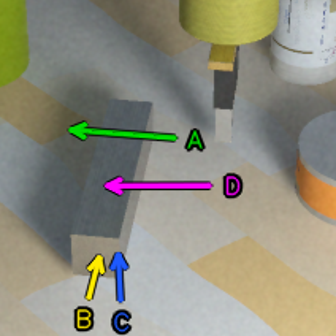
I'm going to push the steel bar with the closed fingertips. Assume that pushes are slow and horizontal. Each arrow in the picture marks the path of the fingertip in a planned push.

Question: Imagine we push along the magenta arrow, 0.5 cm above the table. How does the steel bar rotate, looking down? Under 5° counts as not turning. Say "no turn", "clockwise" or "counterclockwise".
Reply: counterclockwise
